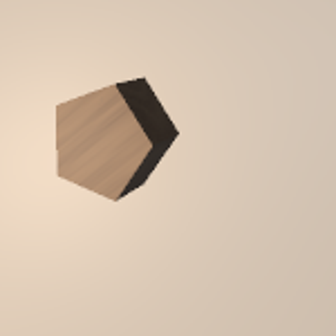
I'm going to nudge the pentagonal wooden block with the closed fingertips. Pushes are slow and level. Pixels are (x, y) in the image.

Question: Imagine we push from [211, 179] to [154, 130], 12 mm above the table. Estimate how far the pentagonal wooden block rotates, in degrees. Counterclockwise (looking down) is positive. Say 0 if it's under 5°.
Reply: 23
